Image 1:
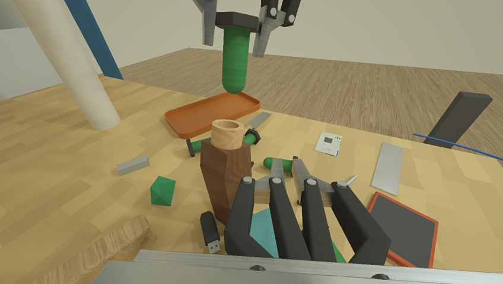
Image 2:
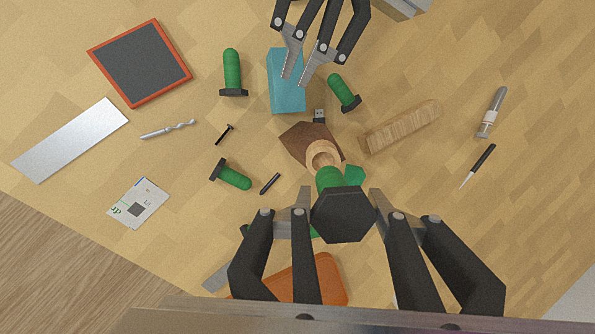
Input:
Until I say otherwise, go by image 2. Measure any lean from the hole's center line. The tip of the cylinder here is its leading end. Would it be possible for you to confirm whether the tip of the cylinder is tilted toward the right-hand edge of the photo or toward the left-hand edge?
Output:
It is tilted toward the left-hand edge.
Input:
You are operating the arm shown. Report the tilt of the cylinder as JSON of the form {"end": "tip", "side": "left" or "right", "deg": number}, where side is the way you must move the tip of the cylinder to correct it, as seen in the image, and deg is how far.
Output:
{"end": "tip", "side": "right", "deg": 3}
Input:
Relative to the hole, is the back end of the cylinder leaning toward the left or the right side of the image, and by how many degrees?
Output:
Toward the right side, 3 degrees
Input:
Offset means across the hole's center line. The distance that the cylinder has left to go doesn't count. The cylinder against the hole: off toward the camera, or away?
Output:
toward the camera
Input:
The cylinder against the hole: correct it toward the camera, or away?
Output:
away
